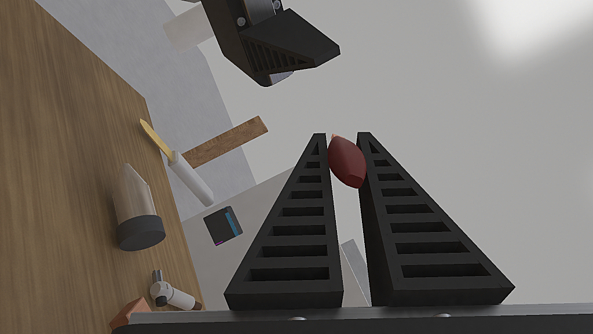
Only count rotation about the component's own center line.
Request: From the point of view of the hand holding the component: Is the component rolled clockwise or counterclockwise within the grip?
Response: Clockwise
